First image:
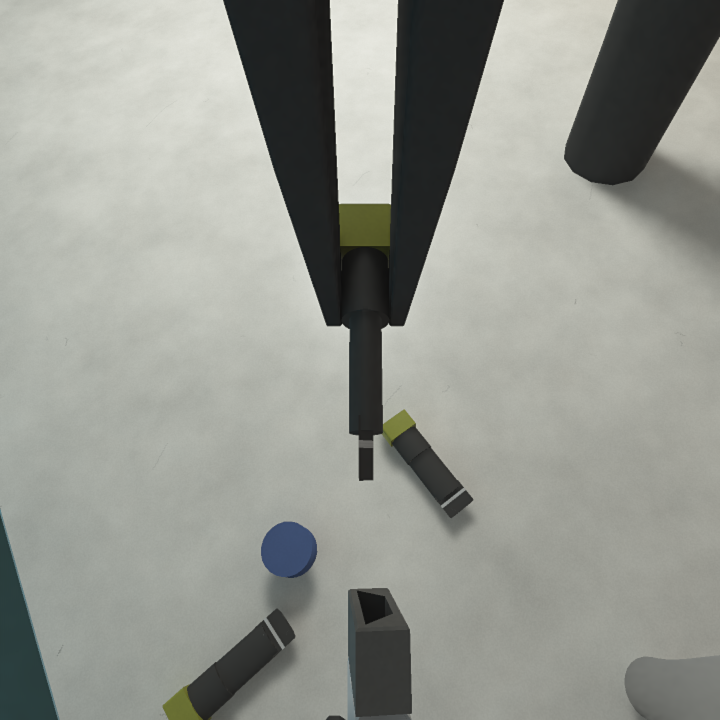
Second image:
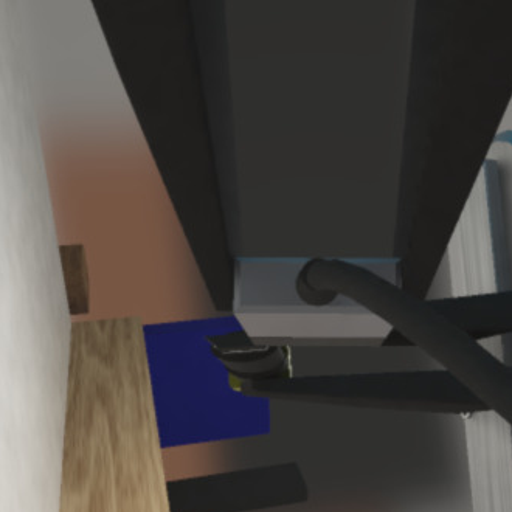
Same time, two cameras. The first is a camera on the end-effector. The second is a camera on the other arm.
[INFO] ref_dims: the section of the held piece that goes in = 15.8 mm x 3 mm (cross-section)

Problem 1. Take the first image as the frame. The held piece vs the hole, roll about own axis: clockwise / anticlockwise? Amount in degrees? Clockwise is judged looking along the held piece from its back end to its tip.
Clockwise, 5°

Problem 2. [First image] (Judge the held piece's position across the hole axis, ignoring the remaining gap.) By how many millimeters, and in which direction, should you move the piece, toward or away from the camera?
16.6 mm toward the camera

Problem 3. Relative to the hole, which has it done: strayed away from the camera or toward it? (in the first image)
away
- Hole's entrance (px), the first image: (374, 604)
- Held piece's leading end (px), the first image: (366, 480)
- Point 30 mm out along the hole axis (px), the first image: (373, 424)
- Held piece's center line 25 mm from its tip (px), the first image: (365, 365)
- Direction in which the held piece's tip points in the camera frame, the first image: [0.01, 0.97, -0.23]
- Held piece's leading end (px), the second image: (239, 340)
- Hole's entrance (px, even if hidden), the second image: (317, 325)
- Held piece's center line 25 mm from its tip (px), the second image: (250, 354)
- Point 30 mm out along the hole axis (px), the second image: (317, 346)
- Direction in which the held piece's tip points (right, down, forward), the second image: [0.00, -0.09, -1.00]
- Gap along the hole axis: 19.9 mm
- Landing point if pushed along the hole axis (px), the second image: (228, 325)
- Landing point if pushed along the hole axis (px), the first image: (366, 581)
